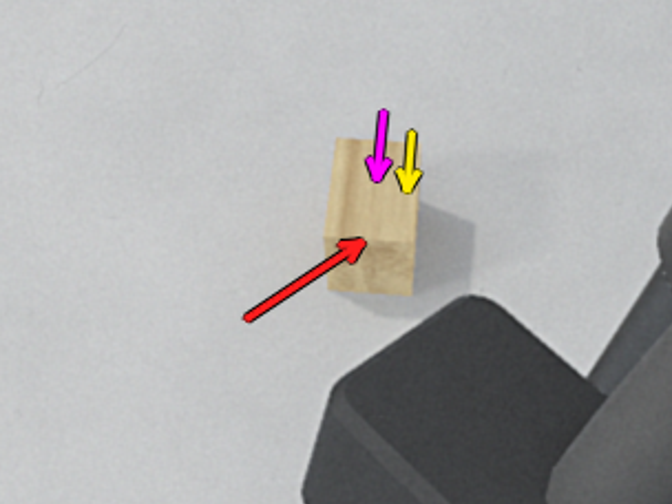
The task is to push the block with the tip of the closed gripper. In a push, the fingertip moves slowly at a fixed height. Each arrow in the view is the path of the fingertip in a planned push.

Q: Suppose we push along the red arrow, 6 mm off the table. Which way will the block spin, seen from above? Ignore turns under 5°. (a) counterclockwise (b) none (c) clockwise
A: a
